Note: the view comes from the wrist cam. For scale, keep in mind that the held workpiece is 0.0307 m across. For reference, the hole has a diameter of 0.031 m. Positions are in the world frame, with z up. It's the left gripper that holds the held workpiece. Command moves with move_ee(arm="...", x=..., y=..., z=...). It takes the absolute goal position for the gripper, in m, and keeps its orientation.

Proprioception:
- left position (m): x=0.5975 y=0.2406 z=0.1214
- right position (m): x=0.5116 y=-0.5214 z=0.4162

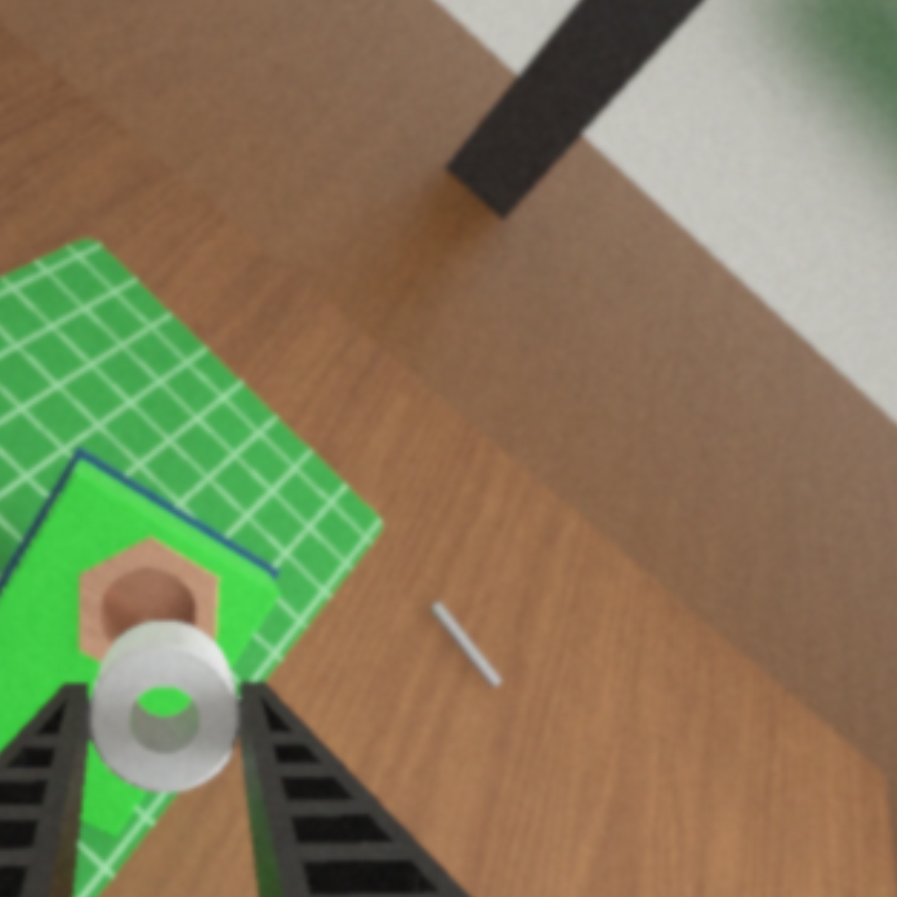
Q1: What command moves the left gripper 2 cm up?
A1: move_ee(arm="left", x=0.5975, y=0.2406, z=0.1414)
